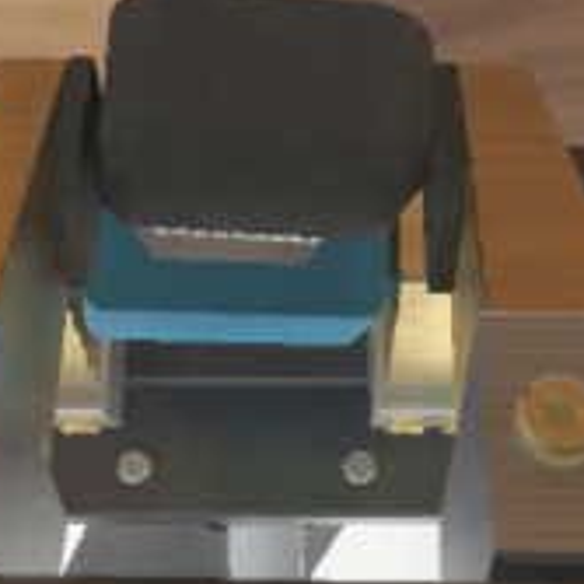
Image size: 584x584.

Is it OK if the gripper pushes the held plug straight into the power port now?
Yes. It's lined up and straight, so slide it straight in.
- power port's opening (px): (231, 206)
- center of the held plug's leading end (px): (240, 183)
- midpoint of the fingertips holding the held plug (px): (264, 103)
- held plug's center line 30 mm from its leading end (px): (277, 76)
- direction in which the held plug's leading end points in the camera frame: [-0.17, 0.30, 0.94]
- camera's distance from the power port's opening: 14.2 cm
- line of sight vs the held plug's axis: 18 degrees
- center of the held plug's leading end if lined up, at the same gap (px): (240, 181)
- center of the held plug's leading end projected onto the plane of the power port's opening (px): (231, 208)
